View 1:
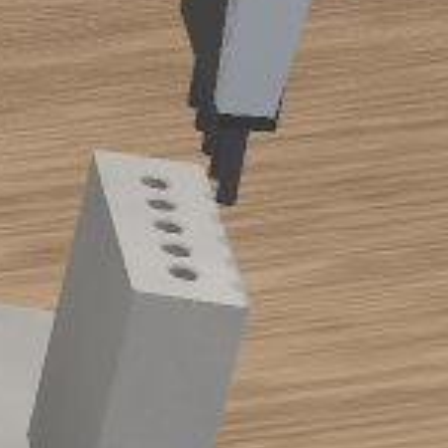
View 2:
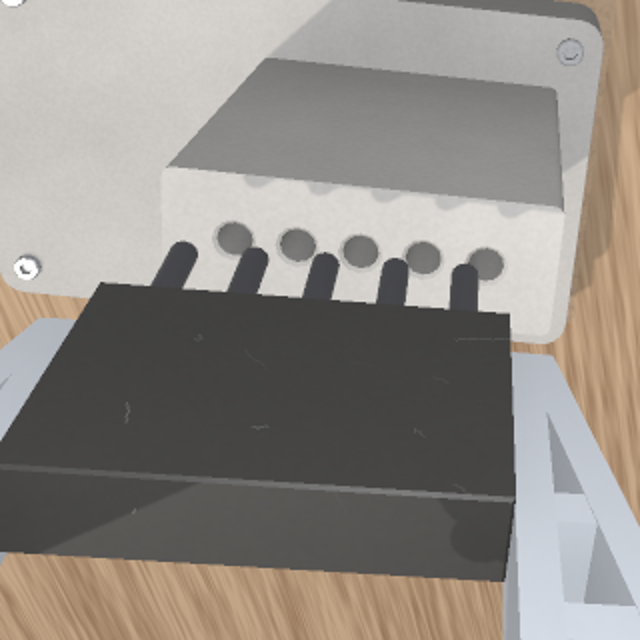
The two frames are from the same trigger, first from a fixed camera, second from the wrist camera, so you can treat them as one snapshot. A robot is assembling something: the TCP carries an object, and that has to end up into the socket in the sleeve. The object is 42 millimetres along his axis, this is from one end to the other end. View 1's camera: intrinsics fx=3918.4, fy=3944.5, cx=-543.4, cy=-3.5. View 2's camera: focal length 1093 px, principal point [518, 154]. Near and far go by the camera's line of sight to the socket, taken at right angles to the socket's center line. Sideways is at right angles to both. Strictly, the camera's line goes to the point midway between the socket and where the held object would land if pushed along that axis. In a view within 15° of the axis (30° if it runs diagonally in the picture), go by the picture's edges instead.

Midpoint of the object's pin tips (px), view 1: [210, 151]
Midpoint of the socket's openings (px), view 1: [169, 225]
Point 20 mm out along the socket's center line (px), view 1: [197, 110]
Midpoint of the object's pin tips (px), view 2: [325, 264]
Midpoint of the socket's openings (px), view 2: [360, 253]
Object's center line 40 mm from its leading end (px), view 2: [259, 510]
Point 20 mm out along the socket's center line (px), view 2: [332, 331]
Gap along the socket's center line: 12.4 mm
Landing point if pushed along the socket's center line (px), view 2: [343, 221]
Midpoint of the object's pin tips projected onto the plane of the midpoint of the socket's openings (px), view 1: [193, 222]
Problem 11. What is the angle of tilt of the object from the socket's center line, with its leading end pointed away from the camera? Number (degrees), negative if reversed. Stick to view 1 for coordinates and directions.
4
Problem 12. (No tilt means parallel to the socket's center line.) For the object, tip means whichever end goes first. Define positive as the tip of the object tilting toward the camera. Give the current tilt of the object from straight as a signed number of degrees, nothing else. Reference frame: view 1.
-4
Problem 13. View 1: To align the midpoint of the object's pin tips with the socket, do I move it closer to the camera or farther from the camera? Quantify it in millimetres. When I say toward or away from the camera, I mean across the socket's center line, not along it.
Closer, 3.3 mm
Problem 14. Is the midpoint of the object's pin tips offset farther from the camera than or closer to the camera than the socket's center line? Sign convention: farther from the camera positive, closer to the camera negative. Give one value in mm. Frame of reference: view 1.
3.3
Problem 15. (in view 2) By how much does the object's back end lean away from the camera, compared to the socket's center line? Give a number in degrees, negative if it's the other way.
3
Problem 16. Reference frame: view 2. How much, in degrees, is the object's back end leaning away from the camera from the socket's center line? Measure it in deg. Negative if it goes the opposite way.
3
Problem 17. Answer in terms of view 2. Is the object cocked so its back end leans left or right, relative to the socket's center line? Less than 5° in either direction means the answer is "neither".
neither
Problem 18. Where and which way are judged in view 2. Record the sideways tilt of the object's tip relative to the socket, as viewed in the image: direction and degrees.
Left, 4°
